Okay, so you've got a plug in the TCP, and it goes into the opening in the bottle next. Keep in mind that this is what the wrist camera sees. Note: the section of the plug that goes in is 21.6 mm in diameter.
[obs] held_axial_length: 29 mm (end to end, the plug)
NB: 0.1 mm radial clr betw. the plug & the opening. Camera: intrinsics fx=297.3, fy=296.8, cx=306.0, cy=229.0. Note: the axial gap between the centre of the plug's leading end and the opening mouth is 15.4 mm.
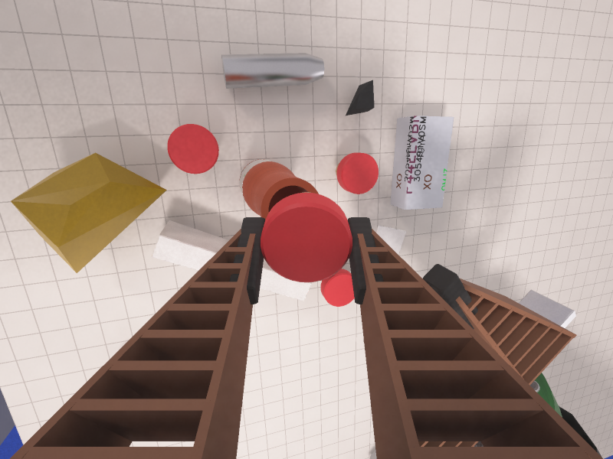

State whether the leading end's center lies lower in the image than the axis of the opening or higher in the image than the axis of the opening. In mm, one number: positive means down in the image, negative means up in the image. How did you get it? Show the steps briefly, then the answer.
Leading end at x=306, y=211, opening at x=292, y=209
Gap along the axis ≈ 15.4 mm
Pushed straight in, it lands at x=297, y=204
Its miss has a component of 4.6 px up in the image
Scale that way ≈ 2.12 px/mm
Offset = 4.6 / 2.12 = 2.2 mm
Answer: -2.2
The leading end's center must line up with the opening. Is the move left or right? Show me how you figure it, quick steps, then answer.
Leading end at x=306, y=211, opening at x=292, y=209
Gap along the axis ≈ 15.4 mm
Pushed straight in, it lands at x=297, y=204
Its miss has a component of 5.4 px right
Scale that way ≈ 2.11 px/mm
Offset = 5.4 / 2.11 = 2.6 mm
Answer: left
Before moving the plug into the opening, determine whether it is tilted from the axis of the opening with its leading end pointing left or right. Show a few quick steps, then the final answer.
Leading end at x=306, y=211
20 mm back along its center line: x=306, y=233
If it were straight, that would be at x=321, y=223
The difference has a component of 14.3 px left
At about 2.72 px/mm, that's 14.3 / 2.72 = 5.3 mm
Its rear end leans asin(5.3 / 20) = 15° that way, so its leading end points right
Answer: right
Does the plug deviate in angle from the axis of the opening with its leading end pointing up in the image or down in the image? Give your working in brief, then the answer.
Leading end at x=306, y=211
20 mm back along its center line: x=306, y=233
If it were straight, that would be at x=321, y=223
The difference has a component of 10.1 px down in the image
At about 2.72 px/mm, that's 10.1 / 2.72 = 3.7 mm
Its rear end leans asin(3.7 / 20) = 11° that way, so its leading end points up in the image
Answer: up
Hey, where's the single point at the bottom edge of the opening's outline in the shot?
x=292, y=231
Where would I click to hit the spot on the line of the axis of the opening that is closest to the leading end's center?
x=300, y=216
